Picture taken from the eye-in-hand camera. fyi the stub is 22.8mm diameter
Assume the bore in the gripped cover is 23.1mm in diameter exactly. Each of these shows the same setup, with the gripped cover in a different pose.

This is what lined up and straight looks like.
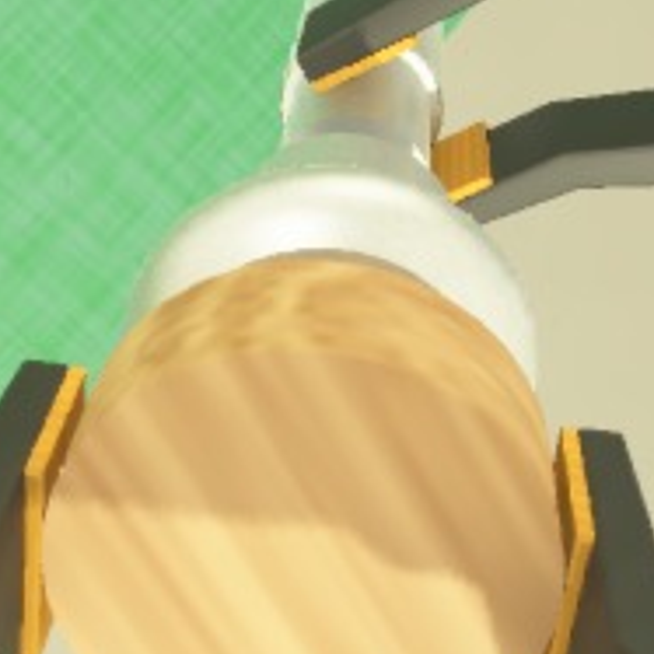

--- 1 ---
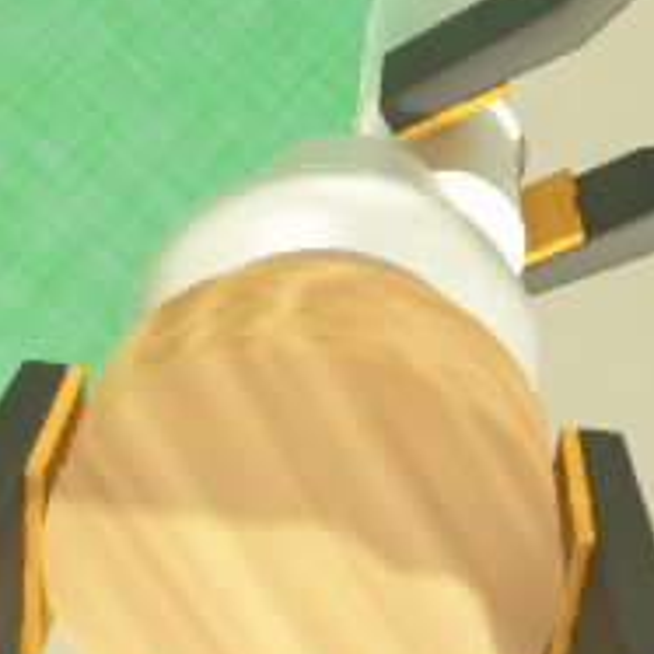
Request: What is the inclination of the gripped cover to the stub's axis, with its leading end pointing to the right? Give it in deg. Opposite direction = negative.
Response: 0
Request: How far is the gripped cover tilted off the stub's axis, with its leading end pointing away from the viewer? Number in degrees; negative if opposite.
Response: 0
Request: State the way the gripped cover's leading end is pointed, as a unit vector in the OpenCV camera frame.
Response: [0.03, -0.39, 0.92]

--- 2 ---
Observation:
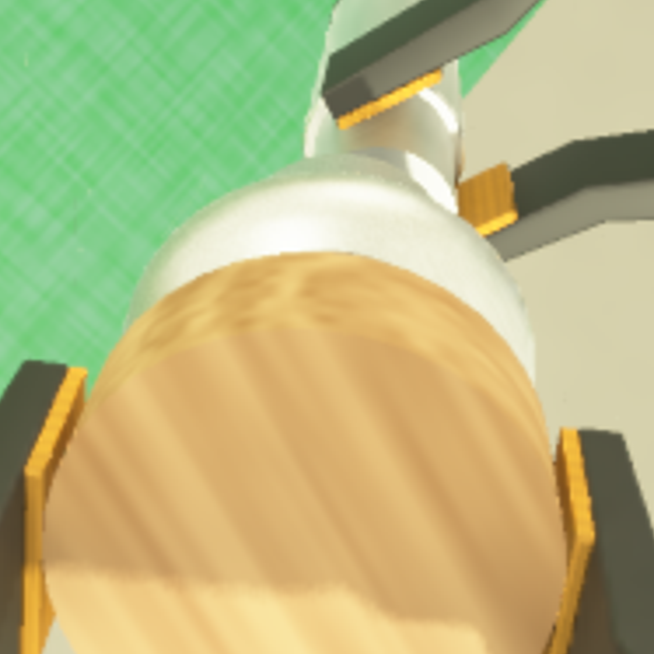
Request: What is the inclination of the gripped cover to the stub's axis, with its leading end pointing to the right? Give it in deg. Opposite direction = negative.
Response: 0
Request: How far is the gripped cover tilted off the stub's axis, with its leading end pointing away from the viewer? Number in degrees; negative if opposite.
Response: 0
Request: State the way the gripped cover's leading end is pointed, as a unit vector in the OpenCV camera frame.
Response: [0.02, -0.33, 0.94]

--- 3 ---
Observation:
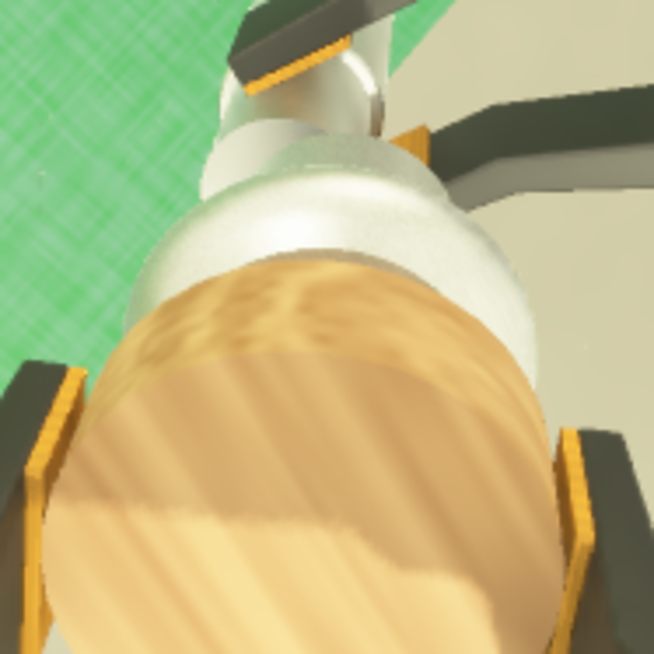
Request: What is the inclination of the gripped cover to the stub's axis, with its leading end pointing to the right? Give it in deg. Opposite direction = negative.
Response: 0
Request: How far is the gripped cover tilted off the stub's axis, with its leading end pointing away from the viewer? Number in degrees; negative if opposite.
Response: 0
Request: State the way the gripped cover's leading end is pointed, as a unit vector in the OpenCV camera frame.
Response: [0.03, -0.39, 0.92]

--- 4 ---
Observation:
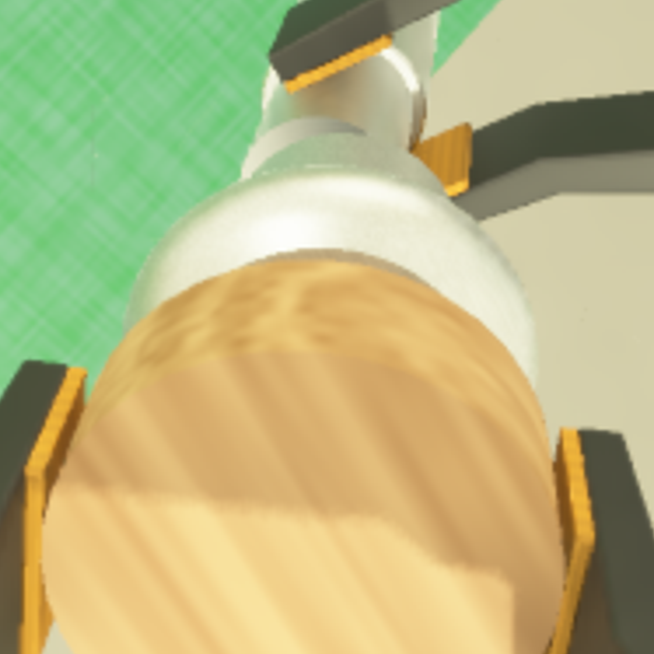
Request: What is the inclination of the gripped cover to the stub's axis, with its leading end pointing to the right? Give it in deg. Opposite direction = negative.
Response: -2
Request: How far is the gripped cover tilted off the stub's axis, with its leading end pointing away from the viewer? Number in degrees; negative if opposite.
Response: 1
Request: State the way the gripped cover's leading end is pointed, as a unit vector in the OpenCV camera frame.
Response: [0.03, -0.39, 0.92]

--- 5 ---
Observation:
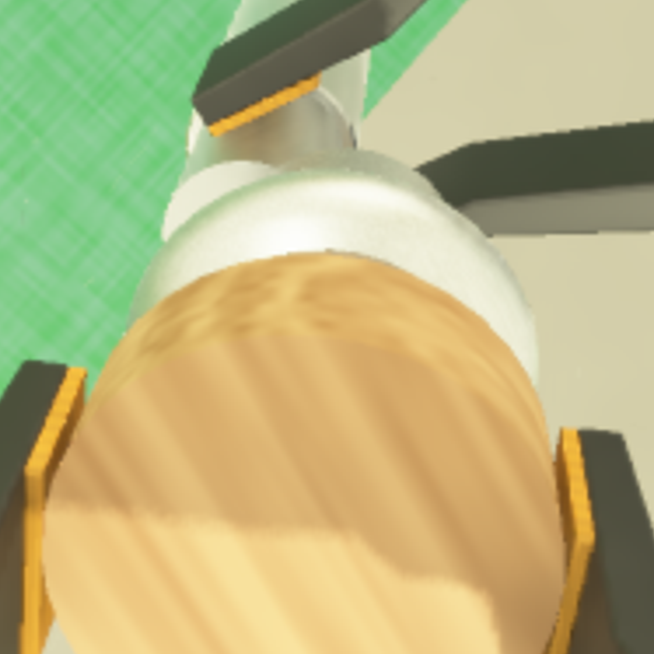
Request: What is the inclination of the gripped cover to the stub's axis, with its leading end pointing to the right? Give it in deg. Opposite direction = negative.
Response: 1
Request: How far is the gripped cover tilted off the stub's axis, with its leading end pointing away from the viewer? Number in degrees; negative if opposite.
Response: 2
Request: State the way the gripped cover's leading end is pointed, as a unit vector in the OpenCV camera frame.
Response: [0.03, -0.34, 0.94]

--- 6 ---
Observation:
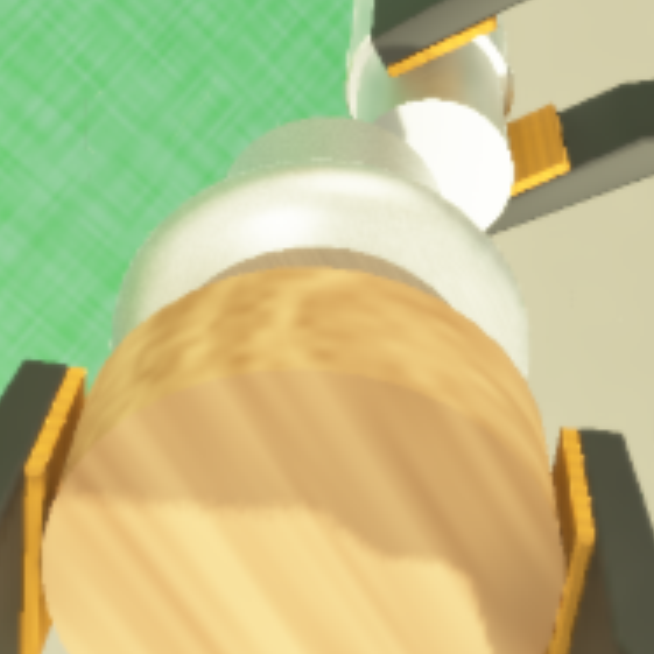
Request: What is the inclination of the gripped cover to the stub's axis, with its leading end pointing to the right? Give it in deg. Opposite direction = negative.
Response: -1
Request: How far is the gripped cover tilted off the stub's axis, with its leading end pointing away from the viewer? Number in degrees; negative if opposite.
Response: -2
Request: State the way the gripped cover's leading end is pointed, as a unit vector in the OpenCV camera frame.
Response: [0.00, -0.44, 0.90]

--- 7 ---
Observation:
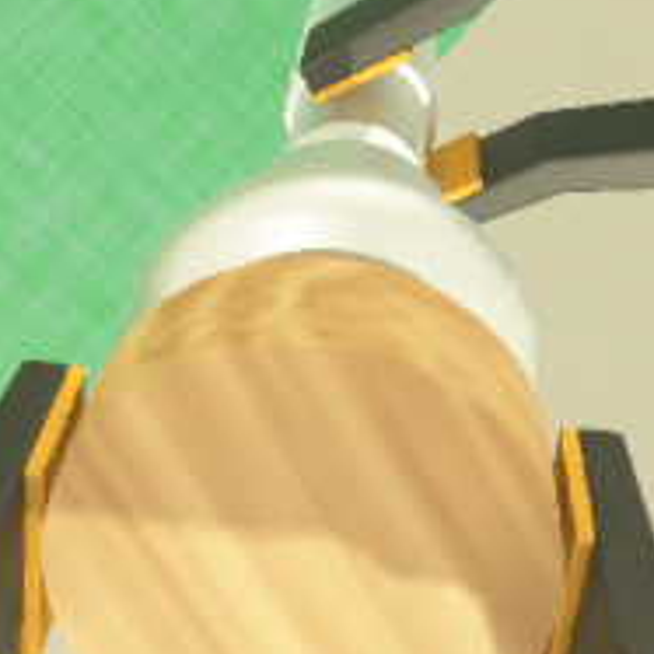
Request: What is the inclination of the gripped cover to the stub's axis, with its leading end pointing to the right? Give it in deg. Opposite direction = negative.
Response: 0
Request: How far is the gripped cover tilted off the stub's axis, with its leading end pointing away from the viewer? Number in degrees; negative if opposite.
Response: 0
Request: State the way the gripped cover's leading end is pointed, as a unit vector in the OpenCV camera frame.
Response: [0.03, -0.37, 0.93]
